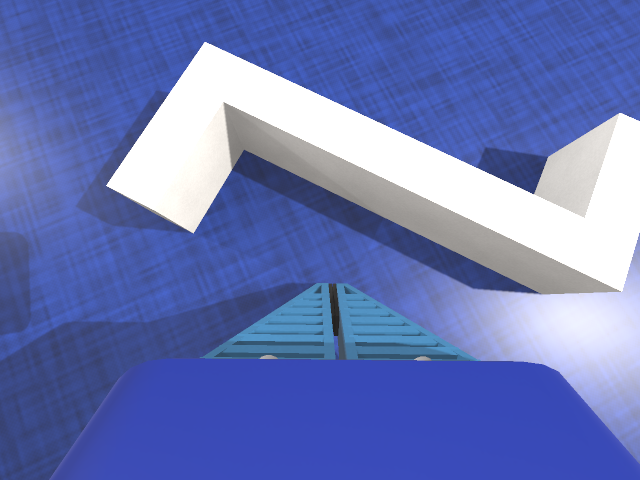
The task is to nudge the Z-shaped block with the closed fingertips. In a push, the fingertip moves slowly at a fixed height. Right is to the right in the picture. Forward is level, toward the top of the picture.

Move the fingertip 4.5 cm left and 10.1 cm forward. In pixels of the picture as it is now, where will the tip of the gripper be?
[229, 64]

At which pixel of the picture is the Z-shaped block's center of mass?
[387, 178]

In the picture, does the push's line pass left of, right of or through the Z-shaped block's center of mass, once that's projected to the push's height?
Left of it

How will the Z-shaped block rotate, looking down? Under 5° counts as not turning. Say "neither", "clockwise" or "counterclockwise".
clockwise
